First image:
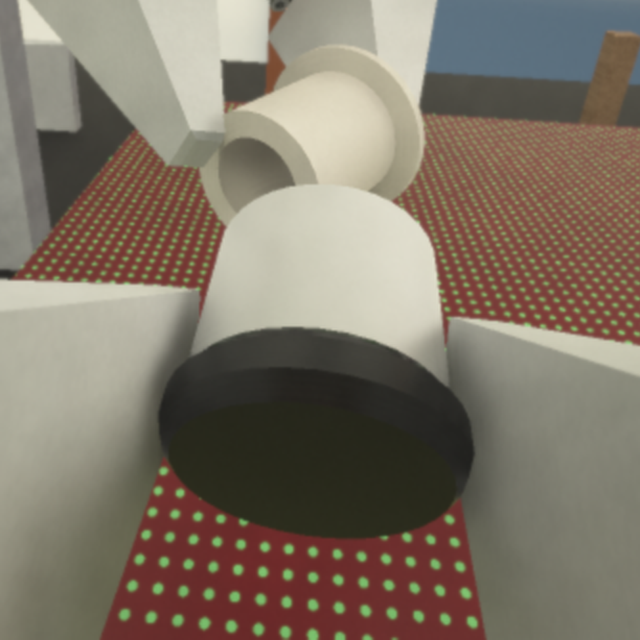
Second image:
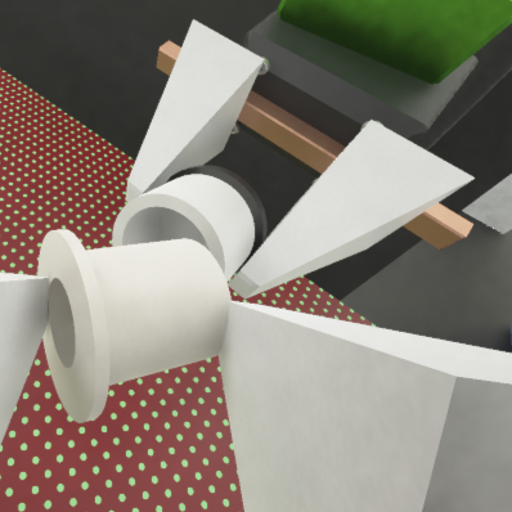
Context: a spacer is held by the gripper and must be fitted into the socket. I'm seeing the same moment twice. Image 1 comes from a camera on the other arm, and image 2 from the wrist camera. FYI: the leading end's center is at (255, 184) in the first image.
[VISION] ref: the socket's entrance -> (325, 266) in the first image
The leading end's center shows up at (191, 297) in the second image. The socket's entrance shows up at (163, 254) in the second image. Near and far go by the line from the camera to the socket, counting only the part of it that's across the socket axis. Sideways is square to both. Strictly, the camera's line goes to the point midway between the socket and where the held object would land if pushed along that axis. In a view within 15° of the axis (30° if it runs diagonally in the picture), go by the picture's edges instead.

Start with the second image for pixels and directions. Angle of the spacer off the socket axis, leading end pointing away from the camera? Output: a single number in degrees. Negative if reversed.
-16

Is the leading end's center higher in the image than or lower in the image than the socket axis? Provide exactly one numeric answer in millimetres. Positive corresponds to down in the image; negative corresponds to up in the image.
10.4

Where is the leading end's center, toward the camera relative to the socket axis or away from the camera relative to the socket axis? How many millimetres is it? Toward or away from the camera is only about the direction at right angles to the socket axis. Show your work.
The second image: leading end at (191, 297), socket at (163, 254)
The first image: leading end at (255, 184), socket at (325, 266)
Let g be the gap along the axis, d the offset away from the second image's camera, and s the offset downward in the second image
s ≈ 10.4 mm
In the second image it looks 0.8 mm out along the axis: 0.6 g + 0.8 d - 0.08 s = 0.8
In the first image it looks 11.1 mm out along the axis: 0.74 g - 0.67 d - 0.11 s = 11.1
Solving: g = 11.0 mm, d = -6.2 mm
Final answer: Toward, 6.2 mm

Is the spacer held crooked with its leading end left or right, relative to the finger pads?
Right

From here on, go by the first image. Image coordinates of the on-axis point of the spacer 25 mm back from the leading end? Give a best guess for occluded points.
(339, 132)

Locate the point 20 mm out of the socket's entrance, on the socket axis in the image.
(332, 176)

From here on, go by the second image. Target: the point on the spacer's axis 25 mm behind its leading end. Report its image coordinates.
(69, 320)

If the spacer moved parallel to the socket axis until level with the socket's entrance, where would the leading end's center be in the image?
(212, 274)

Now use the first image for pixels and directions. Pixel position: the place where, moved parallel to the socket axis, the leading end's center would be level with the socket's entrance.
(242, 236)

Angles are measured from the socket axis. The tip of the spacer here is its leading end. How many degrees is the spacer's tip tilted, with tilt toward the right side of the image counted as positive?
-29°
